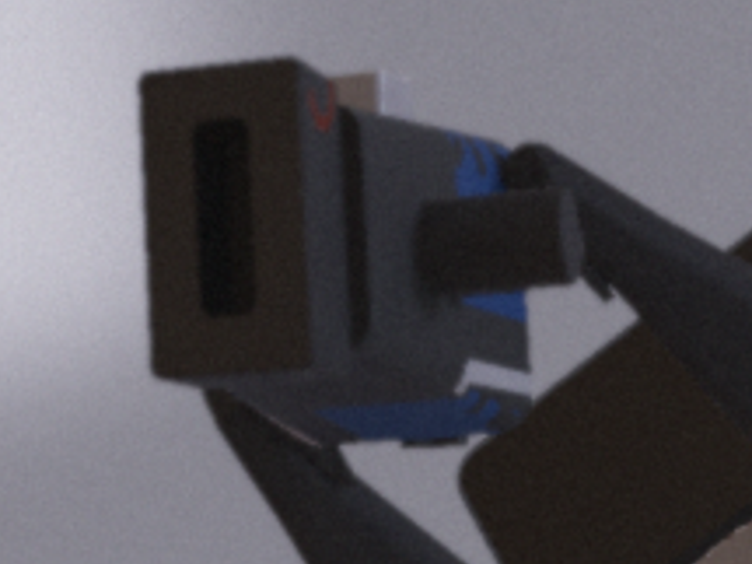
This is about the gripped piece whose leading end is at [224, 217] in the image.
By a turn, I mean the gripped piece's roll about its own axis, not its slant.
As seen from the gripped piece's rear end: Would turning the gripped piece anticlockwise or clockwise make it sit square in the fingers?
Clockwise
